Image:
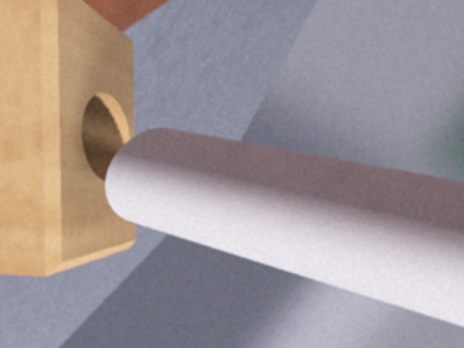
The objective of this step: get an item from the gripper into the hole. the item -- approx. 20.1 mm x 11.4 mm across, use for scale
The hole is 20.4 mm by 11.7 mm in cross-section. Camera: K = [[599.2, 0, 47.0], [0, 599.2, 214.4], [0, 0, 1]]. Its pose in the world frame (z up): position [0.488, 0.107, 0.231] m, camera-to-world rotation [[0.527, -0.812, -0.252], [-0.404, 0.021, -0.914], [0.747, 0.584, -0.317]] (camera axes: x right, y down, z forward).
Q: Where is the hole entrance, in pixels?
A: [108, 138]
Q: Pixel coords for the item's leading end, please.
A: [158, 176]
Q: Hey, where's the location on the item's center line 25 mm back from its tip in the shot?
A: [389, 233]
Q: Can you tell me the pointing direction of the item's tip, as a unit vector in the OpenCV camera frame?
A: [-0.72, -0.25, 0.65]
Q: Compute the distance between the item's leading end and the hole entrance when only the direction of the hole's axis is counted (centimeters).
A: 0.82 cm
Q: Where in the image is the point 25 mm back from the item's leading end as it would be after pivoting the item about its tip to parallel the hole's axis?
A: [403, 169]
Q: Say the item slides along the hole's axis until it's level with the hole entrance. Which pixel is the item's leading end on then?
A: [92, 177]
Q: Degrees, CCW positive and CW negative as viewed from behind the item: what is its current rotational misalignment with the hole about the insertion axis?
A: 3°
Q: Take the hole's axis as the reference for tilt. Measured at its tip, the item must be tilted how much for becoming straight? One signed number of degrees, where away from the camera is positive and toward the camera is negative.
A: -19°
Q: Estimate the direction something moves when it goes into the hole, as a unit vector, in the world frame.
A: [-0.58, 0.00, -0.81]
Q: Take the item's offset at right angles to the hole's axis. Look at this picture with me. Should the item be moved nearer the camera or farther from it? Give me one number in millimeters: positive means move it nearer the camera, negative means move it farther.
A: -6.8 mm
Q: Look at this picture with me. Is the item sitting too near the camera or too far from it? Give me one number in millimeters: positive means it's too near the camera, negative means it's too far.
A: +6.8 mm
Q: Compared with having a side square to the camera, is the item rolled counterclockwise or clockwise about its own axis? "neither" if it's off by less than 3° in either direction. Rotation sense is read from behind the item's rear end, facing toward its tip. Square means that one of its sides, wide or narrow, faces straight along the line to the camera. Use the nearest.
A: Counterclockwise
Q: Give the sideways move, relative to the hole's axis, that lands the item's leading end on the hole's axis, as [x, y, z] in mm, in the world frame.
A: [4.4, -6.4, -3.2]
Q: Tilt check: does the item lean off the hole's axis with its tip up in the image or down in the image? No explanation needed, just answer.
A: Up
